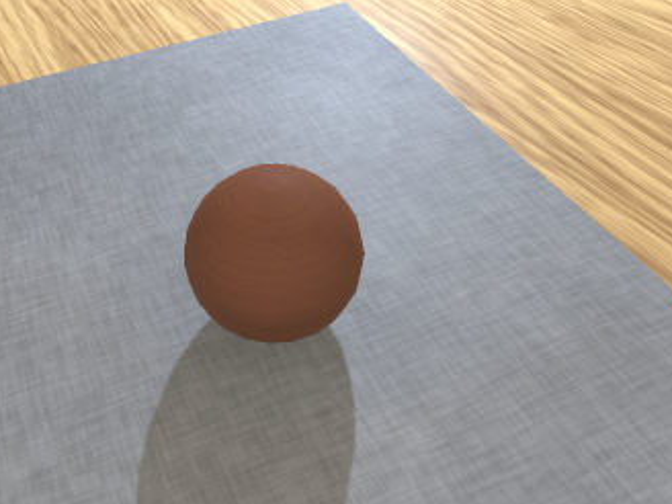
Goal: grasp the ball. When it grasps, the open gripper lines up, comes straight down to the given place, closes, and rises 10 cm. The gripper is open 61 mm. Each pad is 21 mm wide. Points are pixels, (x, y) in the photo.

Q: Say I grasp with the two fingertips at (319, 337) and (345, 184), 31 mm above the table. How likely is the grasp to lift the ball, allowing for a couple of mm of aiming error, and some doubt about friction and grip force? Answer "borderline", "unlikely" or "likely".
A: likely
